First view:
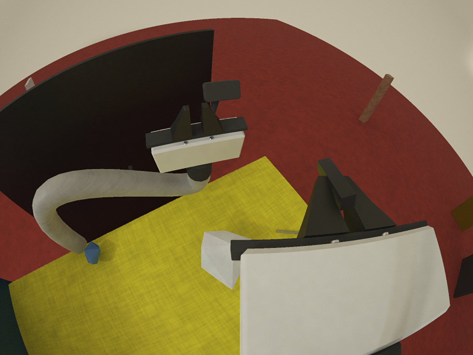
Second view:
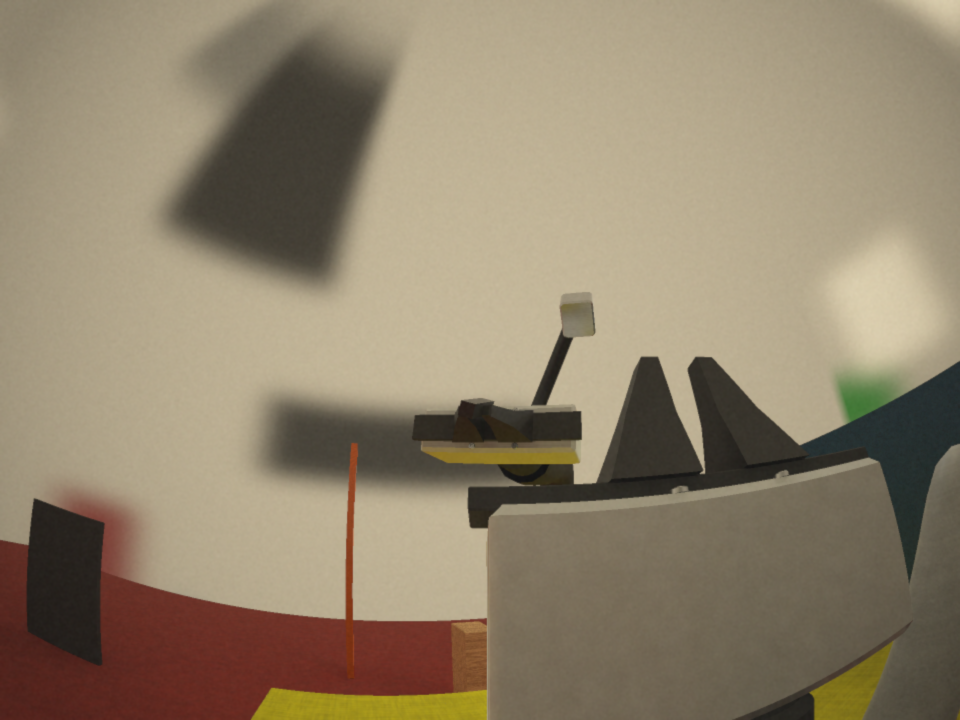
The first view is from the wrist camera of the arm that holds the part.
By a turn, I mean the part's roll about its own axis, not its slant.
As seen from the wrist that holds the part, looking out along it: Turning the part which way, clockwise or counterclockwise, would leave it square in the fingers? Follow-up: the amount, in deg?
16° clockwise
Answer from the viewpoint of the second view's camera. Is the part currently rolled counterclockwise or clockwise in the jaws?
Clockwise
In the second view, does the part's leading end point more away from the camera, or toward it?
Toward
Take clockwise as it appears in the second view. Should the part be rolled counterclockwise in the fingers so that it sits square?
Yes
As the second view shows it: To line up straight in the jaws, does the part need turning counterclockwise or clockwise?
Counterclockwise
